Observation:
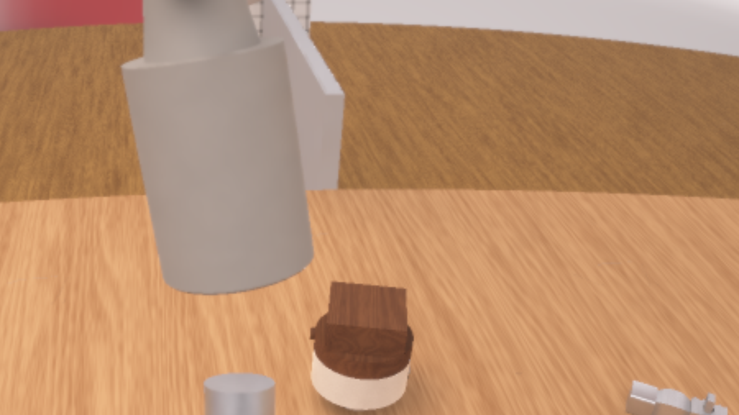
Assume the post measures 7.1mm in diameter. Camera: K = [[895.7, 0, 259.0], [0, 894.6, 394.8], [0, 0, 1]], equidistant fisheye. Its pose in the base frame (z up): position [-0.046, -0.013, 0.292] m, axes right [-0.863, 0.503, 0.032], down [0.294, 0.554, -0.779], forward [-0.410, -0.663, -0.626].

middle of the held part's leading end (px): (238, 265)
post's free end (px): (239, 382)
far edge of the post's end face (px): (239, 372)
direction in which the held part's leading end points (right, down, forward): [0.15, 0.87, 0.47]
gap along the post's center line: 11.8 mm
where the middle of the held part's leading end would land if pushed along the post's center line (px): (239, 382)
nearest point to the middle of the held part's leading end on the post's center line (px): (238, 265)
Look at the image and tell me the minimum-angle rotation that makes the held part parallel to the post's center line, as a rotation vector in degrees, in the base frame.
[5, -12, -3]
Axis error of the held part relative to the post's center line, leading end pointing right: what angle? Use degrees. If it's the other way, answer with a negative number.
8.7
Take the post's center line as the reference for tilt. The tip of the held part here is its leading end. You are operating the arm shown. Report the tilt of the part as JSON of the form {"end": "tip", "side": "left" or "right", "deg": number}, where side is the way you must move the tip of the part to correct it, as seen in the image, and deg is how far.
{"end": "tip", "side": "left", "deg": 8.7}
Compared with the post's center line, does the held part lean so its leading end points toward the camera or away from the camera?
away
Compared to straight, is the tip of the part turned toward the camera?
No
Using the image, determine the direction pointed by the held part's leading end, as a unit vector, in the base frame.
[-0.06, 0.24, -0.97]
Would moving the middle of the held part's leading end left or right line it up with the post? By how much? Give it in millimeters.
0.0 mm
